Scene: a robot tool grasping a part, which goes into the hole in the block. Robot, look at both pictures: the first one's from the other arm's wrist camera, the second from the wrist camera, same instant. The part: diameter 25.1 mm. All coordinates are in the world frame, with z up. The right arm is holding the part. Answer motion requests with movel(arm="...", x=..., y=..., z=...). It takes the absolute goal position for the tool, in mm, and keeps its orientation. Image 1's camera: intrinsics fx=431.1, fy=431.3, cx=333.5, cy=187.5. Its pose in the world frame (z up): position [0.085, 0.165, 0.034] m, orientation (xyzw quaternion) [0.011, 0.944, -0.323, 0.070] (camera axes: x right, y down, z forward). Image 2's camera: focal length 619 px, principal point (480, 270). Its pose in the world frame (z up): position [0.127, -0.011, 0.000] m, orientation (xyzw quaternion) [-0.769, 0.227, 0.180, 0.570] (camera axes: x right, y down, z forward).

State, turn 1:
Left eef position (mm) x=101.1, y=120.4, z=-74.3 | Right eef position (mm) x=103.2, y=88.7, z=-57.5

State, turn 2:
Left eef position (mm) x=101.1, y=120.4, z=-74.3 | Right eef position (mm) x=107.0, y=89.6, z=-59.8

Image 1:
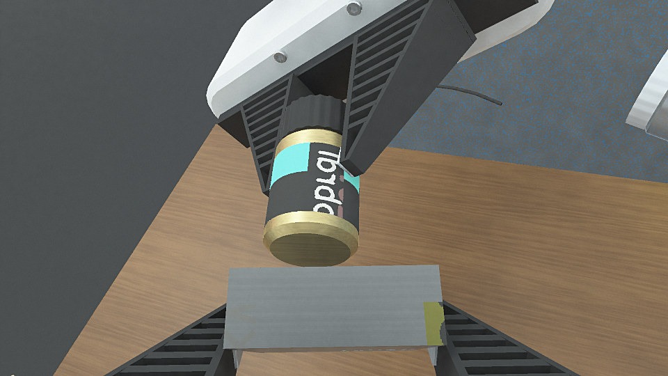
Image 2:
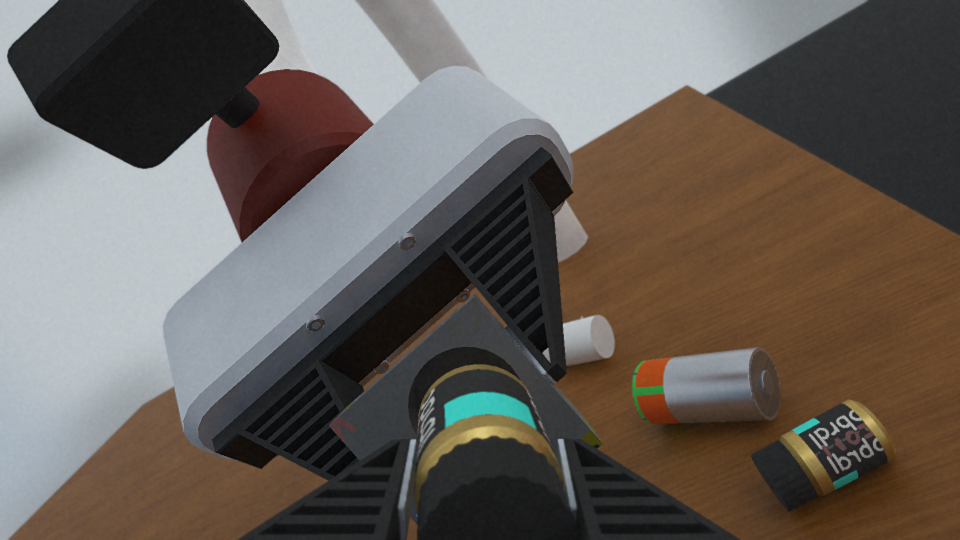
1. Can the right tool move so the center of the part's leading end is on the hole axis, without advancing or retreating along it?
movel(arm="right", x=105.3, y=90.1, z=-58.2)
